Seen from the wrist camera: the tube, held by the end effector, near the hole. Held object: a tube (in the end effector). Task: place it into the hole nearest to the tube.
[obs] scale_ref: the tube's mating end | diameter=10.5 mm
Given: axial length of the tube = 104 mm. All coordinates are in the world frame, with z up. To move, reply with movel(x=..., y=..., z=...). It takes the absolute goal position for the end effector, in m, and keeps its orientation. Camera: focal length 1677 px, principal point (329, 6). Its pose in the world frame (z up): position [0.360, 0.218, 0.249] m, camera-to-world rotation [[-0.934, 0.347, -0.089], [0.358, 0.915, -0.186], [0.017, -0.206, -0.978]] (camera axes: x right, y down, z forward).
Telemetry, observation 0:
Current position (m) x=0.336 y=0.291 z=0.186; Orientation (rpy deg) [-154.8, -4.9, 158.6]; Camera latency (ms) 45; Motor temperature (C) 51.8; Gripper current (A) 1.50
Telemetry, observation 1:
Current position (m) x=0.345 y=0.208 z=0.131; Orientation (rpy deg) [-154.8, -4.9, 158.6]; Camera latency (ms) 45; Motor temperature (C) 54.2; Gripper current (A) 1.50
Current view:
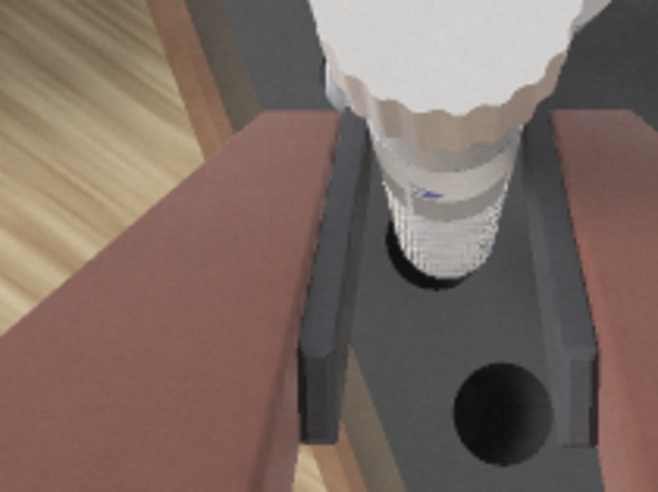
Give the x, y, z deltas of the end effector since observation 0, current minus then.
x=0.009 y=-0.083 z=-0.055
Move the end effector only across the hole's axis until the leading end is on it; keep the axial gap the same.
movel(x=0.344, y=0.208, z=0.131)
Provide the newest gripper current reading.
1.50 A
